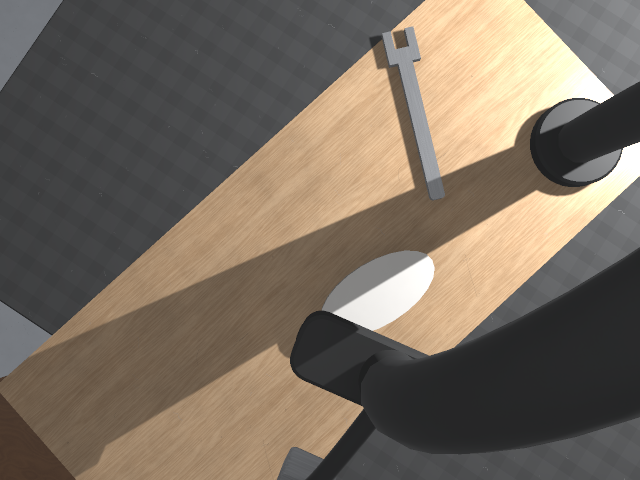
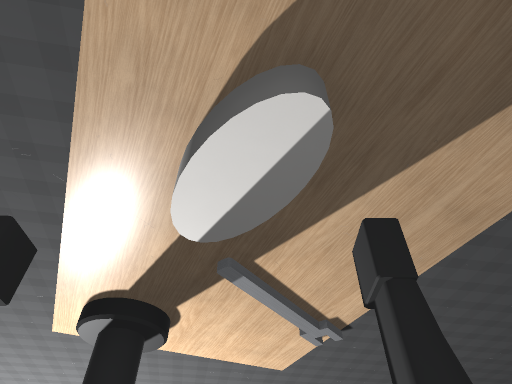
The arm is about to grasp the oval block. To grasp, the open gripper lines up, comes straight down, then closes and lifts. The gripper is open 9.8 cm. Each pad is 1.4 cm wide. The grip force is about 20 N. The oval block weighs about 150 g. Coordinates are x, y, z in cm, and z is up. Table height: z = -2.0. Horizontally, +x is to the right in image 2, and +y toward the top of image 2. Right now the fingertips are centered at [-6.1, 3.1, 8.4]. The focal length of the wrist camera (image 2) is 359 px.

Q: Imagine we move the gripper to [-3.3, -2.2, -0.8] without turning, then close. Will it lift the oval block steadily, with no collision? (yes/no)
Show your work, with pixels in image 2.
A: Open fingertips: [189, 166] and [357, 167]
Their height above the table: 1.2 cm
Way in: a finger hits the oval block at [185, 194].
Answer: no

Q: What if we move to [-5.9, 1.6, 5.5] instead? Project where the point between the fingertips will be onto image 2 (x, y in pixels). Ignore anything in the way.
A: [212, 199]

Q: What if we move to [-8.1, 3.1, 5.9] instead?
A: [144, 177]

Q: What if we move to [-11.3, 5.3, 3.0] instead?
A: [60, 76]

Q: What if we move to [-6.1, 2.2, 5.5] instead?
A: [204, 190]

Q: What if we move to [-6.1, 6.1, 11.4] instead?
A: [146, 263]

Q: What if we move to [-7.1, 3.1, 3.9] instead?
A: [181, 143]

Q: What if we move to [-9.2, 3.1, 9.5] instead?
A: [74, 266]
